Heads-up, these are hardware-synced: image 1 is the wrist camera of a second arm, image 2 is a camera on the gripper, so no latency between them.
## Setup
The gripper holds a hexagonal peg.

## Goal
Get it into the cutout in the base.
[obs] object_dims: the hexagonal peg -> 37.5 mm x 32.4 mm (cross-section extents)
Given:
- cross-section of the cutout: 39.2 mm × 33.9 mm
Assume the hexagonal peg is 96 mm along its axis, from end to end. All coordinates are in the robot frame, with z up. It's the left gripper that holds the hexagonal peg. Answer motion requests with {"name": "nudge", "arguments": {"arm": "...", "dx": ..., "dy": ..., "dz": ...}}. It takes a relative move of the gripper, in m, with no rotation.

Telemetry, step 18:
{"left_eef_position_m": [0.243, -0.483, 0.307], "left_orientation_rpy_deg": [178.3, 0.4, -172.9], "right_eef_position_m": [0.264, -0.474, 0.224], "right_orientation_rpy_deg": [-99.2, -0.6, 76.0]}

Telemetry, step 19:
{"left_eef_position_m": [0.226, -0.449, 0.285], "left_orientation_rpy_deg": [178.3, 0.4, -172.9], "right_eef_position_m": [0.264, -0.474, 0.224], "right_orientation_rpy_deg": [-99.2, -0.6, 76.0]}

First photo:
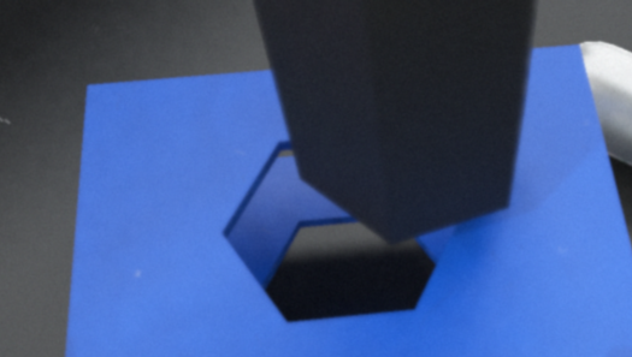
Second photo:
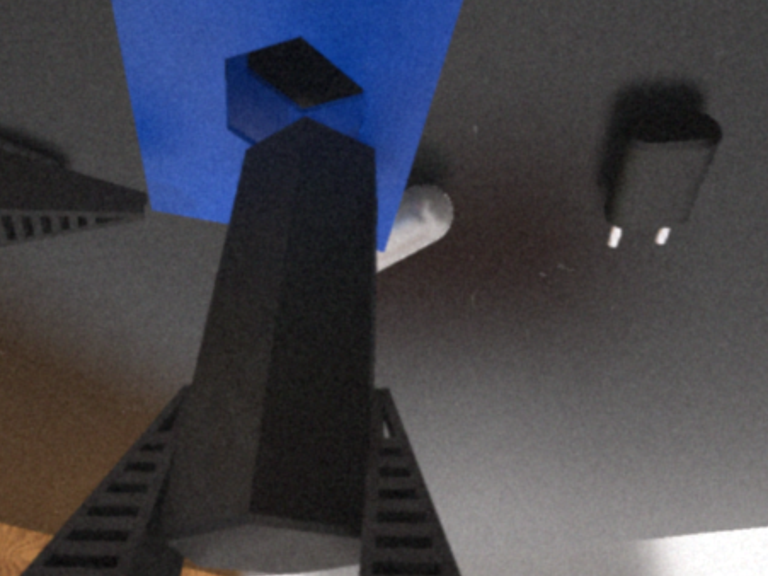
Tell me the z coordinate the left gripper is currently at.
0.285
